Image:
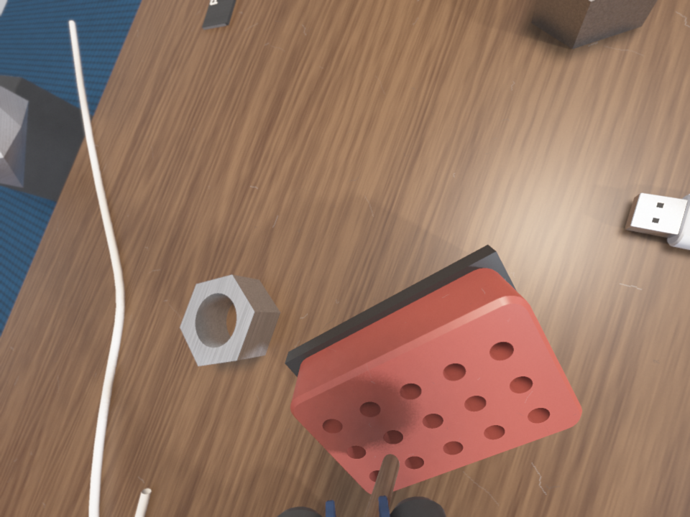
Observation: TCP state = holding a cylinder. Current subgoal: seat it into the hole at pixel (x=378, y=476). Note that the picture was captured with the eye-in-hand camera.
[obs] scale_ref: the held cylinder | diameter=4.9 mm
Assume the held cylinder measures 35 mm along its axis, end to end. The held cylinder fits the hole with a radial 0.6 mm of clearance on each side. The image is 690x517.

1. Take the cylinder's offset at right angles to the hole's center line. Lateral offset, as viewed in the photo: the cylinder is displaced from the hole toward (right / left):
Right
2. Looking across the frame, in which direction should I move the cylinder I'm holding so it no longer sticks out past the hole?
To the left.
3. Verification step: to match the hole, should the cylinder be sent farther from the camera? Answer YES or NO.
YES
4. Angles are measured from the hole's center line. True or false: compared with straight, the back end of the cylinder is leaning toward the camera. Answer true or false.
true
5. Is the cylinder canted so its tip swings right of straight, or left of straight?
Right
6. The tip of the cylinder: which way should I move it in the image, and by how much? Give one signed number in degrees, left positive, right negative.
21.4°
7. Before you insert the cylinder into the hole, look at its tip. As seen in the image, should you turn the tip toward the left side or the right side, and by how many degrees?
The left side, 21.4 degrees
